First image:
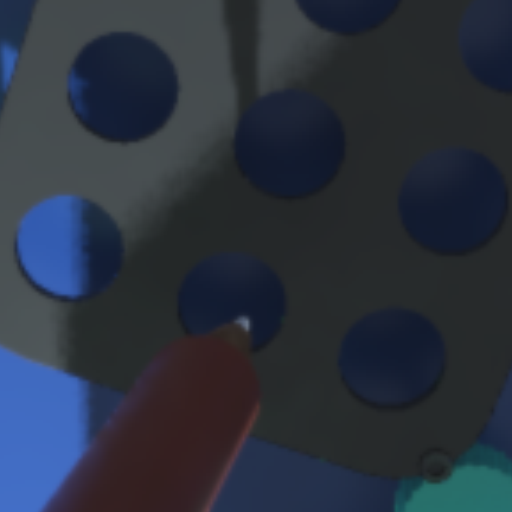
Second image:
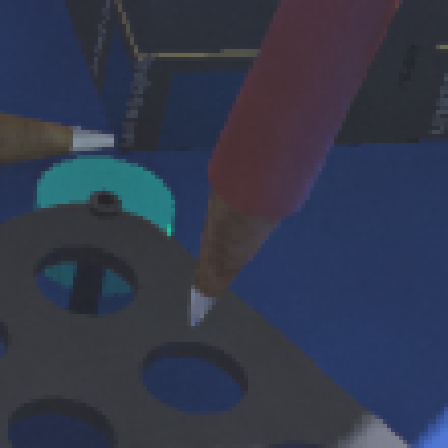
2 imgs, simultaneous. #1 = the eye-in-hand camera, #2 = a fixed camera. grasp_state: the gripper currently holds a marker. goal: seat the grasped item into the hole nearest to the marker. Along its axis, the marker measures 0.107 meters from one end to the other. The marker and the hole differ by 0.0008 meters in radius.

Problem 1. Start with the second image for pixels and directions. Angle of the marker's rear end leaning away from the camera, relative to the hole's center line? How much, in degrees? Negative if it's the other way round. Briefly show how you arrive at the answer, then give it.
If it were straight, the marker would be seen about 50° from end-on
It's seen about 47° from end-on
Its rear end leans 50 - 47 = 3° towards the camera, so its leading end points away from the camera
Final answer: -3
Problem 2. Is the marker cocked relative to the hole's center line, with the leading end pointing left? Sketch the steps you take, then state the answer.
Leading end at (192, 321)
50 mm back along its center line: (298, 92)
If it were straight, that would be at (251, 68)
The difference has a component of 50.8 px right
At about 6.91 px/mm, that's 50.8 / 6.91 = 7.4 mm
Its rear end leans asin(7.4 / 50) = 9° that way, so its leading end points left
Final answer: Yes
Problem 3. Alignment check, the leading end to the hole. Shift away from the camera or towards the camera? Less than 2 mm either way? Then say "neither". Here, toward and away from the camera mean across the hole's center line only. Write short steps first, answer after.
The second image: leading end at (192, 321), hole at (193, 377)
The first image: leading end at (244, 322), hole at (231, 305)
Let g be the gap along the axis, d the offset away from the second image's camera, and s the offset to the right in the second image
s ≈ -2.2 mm
In the second image it looks 8.5 mm out along the axis: 0.76 g + 0.66 d = 8.5
In the first image it looks 2.3 mm out along the axis: 0.28 g + 0.86 d + 0.44 s = 2.3
Solving: g = 11.0 mm, d = 0.2 mm
Final answer: neither
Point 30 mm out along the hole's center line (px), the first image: (226, 366)
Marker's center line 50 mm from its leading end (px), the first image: (170, 443)
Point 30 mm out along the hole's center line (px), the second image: (228, 232)
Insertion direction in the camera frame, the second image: [-0.05, 0.73, 0.68]
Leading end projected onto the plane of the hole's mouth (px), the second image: (180, 373)
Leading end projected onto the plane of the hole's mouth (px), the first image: (245, 301)
